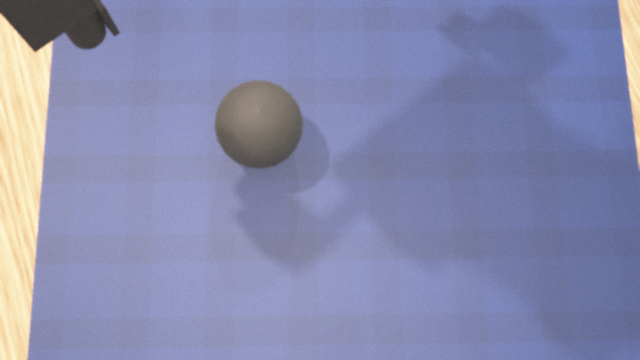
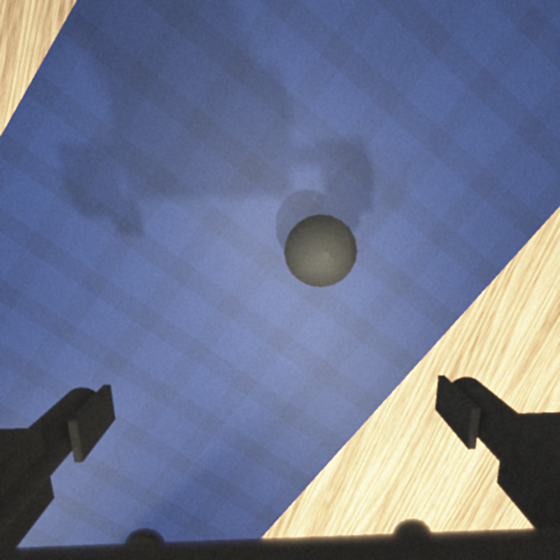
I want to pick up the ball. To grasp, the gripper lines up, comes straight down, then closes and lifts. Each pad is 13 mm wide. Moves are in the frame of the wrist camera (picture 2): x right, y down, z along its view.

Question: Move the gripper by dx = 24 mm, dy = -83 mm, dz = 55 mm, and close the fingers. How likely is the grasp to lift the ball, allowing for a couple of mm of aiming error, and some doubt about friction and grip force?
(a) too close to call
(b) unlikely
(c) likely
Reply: b
